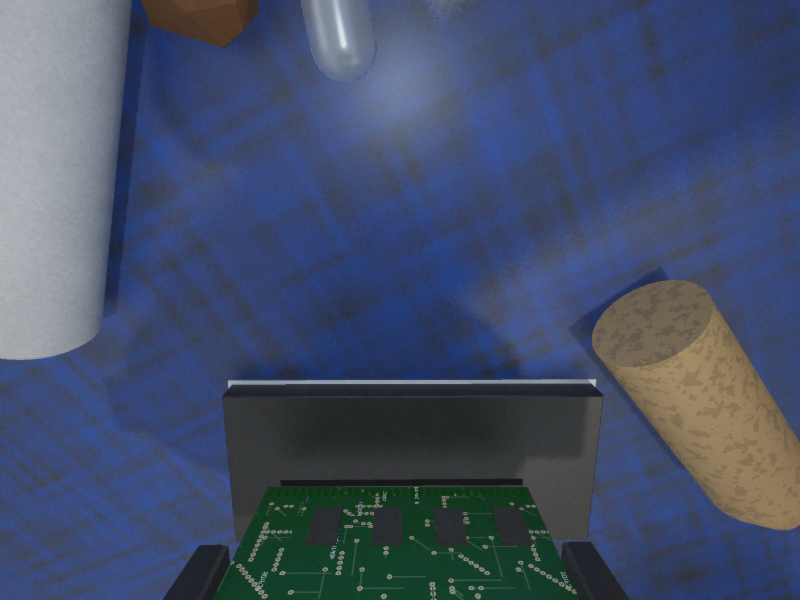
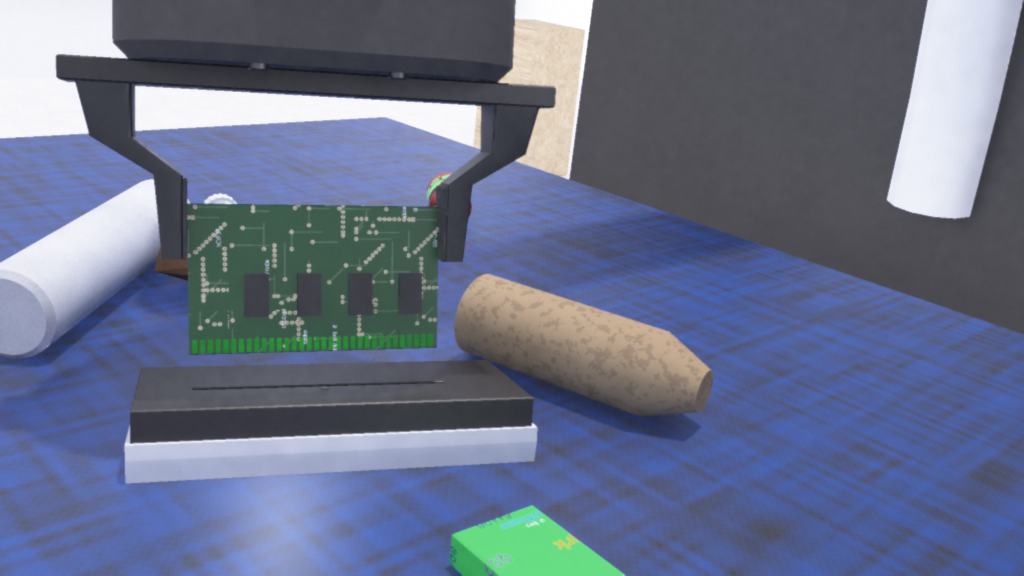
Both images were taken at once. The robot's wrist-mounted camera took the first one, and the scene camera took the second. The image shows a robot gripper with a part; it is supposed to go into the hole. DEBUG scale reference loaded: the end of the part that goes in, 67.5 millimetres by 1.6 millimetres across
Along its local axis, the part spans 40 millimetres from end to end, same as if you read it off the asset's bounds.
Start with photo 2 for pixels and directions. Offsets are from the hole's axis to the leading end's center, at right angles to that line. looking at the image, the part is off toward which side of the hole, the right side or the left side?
the left side
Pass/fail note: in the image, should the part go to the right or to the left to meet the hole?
To the right
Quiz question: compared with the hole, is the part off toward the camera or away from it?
Away from it
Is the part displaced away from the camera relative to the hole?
Yes
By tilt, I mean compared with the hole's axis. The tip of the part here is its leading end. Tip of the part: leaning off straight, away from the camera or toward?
Toward
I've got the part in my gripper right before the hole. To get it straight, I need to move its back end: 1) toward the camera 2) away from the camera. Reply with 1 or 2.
1
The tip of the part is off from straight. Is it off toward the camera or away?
toward
